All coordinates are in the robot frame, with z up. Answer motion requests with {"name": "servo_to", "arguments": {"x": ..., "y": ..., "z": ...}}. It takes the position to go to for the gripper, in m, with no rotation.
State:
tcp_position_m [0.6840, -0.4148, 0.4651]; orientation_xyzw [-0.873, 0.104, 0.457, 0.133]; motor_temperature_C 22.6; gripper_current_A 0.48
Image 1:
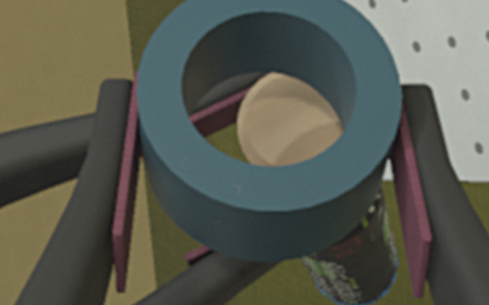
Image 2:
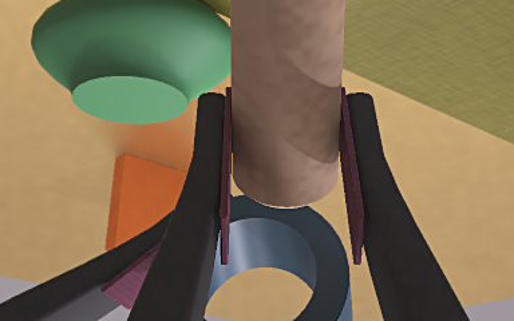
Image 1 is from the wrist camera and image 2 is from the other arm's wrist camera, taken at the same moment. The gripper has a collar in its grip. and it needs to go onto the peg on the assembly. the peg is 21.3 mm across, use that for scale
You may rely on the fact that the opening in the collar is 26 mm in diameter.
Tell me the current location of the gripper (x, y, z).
[0.6840, -0.4148, 0.4651]
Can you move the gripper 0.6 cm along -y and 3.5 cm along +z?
{"name": "servo_to", "arguments": {"x": 0.6840, "y": -0.4208, "z": 0.5001}}
